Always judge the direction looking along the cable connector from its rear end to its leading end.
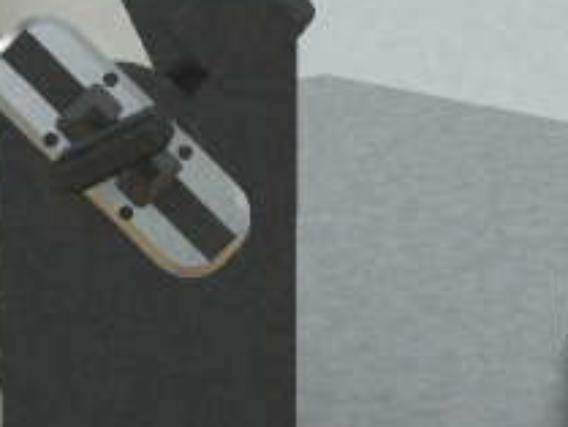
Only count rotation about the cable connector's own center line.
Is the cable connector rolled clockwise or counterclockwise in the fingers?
Counterclockwise
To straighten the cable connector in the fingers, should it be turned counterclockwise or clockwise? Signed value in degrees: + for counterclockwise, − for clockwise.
-18
